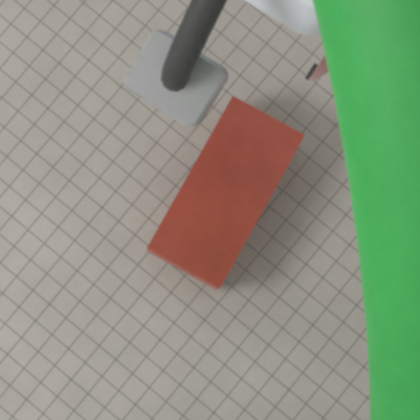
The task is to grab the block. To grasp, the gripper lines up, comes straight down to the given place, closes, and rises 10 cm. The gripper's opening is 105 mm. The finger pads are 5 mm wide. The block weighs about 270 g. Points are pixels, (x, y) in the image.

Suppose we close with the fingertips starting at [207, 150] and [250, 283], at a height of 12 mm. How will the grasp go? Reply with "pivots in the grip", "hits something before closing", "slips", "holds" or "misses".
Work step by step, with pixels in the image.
Way in: a finger hits the block at [211, 140].
Answer: hits something before closing
